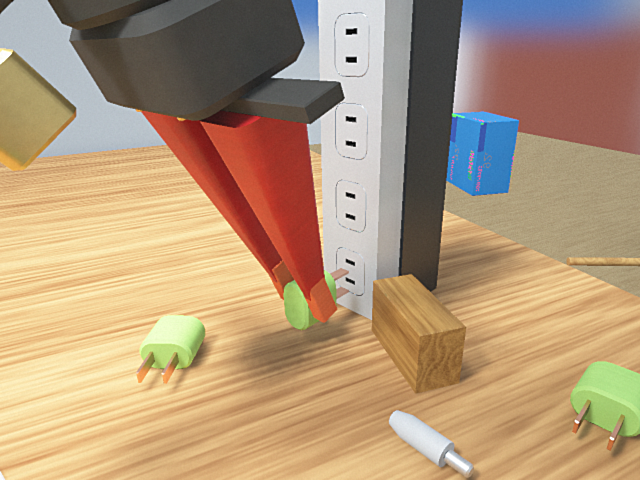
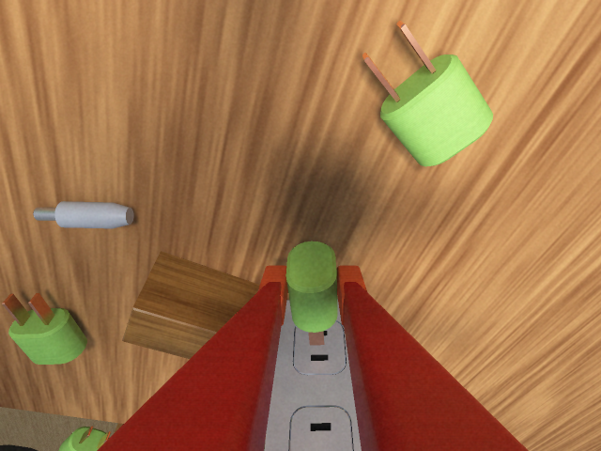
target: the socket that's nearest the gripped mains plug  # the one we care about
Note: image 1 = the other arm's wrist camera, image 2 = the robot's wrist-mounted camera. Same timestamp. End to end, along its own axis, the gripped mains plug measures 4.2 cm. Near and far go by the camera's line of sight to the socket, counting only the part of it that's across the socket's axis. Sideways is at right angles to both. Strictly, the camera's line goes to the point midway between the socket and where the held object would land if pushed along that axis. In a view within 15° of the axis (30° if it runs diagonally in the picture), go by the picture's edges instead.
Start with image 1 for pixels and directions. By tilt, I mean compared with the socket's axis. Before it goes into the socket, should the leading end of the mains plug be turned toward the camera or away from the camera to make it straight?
toward
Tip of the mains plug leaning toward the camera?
No
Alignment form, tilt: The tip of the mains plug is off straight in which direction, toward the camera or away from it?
The tip is off straight by 2° away from the camera.
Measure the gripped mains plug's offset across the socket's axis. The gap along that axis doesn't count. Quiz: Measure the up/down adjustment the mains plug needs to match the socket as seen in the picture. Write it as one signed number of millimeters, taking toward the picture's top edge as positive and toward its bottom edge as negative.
+3.1 mm
